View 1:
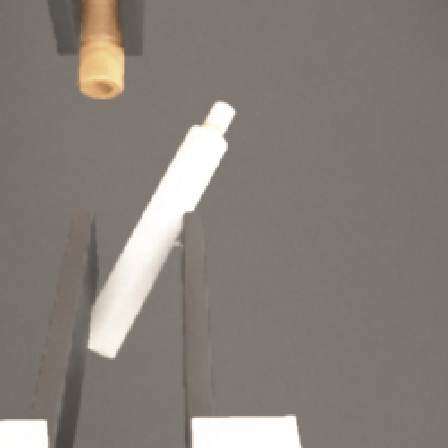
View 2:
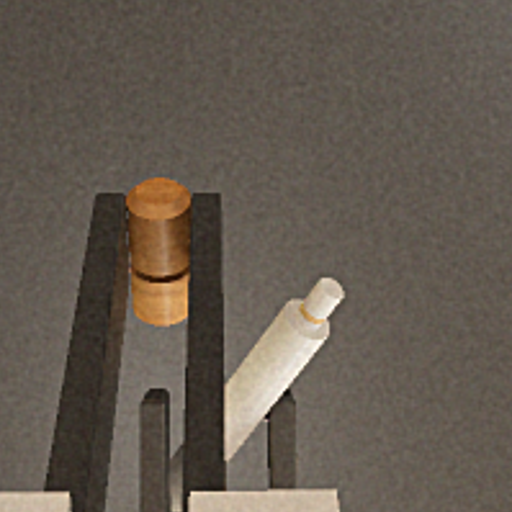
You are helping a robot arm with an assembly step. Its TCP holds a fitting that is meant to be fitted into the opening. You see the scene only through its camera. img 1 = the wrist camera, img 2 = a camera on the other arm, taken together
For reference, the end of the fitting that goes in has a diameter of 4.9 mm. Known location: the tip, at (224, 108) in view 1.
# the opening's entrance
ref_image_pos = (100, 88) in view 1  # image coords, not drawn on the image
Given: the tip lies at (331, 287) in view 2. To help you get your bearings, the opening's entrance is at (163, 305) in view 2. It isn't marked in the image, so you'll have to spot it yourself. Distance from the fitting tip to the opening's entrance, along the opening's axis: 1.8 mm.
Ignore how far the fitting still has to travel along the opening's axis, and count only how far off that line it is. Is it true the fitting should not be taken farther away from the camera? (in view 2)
Yes
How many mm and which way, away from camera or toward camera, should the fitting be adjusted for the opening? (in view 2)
7.2 mm toward the camera.
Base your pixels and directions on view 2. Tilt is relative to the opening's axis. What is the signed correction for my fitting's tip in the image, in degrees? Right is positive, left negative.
-27°
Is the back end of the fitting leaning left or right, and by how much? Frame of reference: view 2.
Left, 27°
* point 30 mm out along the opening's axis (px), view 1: (95, 212)
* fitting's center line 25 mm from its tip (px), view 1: (176, 197)
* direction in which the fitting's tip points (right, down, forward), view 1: [0.45, -0.84, 0.31]
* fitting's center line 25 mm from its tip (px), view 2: (262, 377)
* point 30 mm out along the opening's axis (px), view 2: (168, 427)
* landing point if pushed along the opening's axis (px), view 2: (332, 280)
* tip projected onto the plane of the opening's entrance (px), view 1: (224, 101)
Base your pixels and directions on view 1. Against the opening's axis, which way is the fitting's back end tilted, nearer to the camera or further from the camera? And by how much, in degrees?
2 degrees further
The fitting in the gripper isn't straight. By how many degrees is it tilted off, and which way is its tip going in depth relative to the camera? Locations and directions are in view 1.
2°, tip toward the camera
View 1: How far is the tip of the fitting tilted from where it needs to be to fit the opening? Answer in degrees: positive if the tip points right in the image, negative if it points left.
+27°
